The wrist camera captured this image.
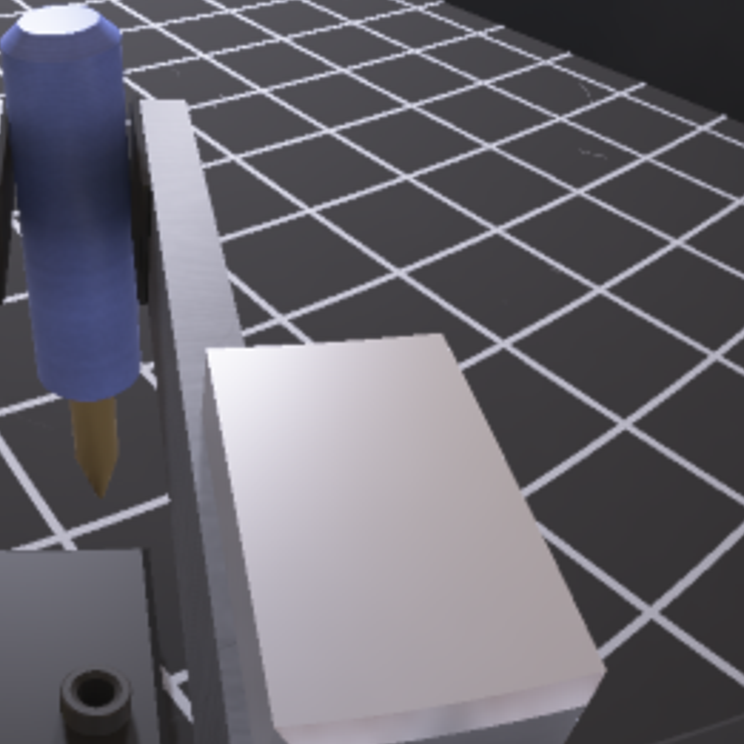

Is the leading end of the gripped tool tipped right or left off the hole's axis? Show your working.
Leading end at [100, 496]
50 mm back along its center line: [70, 160]
If it were straight, that would be at [107, 157]
The difference has a component of 36.6 px left
At about 9.75 px/mm, that's 36.6 / 9.75 = 3.8 mm
Its tail end leans asin(3.8 / 50) = 4° that way, so its leading end points right
Answer: Right

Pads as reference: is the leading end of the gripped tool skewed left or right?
Right

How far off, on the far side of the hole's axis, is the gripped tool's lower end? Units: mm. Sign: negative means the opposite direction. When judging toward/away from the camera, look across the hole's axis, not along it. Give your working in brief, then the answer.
Leading end at [100, 496], hole at [96, 689]
Gap along the axis ≈ 44.3 mm
Pushed straight in, it lands at [96, 681]
Its miss has a component of 8.3 px away from the camera
Scale that way ≈ 5.04 px/mm
Offset = 8.3 / 5.04 = 1.6 mm
Answer: +1.6

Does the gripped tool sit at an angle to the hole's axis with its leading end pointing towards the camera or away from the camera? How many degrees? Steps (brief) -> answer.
If it were straight, the gripped tool would be seen about 44° from end-on
It's seen about 43° from end-on
Its tail end leans 44 - 43 = 1° towards the camera, so its leading end points away from the camera
Answer: Away, 1°
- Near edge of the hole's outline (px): [95, 704]
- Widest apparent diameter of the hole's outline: 39 px
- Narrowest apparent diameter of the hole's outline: 29 px
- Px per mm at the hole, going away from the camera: 5.1
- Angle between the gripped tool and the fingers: 89°
